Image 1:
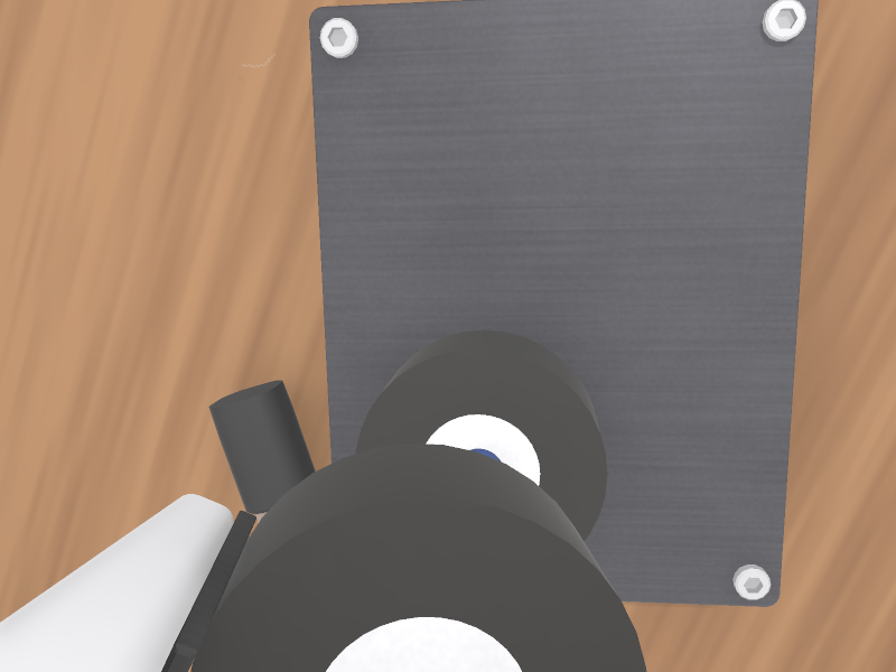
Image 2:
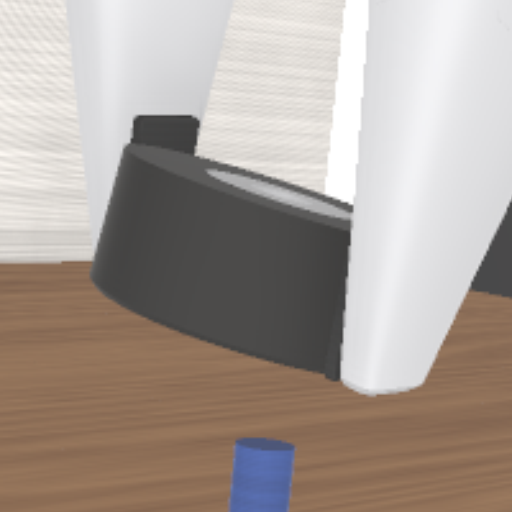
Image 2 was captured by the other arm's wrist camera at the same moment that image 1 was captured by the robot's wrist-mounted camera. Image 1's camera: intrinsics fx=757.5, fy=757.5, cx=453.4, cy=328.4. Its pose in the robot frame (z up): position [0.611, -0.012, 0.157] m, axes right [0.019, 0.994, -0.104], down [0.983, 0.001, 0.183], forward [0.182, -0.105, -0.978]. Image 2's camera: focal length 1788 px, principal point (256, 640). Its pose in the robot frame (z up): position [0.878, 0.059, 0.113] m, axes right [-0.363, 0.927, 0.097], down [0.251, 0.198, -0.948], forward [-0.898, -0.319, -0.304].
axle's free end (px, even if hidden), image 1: (464, 547)
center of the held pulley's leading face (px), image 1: (414, 621)
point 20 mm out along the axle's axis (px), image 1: (447, 635)
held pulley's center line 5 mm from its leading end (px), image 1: (416, 646)
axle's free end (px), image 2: (265, 444)
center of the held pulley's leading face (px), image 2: (242, 325)
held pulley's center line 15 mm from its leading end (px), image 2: (276, 213)
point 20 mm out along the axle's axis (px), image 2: (280, 293)
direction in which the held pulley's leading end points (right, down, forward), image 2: [-0.29, 0.90, 0.32]
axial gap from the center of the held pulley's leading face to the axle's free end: 15.4 mm
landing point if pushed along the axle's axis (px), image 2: (231, 440)
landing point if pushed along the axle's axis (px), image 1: (432, 556)

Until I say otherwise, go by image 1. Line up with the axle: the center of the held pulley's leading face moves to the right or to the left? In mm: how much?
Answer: right, 3.9 mm

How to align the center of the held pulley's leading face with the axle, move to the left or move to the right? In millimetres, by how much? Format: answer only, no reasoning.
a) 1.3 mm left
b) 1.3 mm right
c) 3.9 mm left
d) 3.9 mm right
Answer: d

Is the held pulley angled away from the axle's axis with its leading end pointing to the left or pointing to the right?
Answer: left

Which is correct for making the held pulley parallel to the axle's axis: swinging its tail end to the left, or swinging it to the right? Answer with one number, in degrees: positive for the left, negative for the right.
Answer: 10

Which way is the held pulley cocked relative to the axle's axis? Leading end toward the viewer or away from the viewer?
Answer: away

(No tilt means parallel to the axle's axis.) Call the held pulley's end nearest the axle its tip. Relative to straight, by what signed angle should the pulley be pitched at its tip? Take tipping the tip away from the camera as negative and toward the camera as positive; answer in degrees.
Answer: +5°

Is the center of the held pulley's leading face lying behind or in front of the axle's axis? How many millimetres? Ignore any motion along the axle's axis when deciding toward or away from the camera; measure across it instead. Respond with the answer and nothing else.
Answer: behind, 2.4 mm

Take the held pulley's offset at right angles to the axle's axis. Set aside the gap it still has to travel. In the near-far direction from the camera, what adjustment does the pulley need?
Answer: Move it nearer the camera.
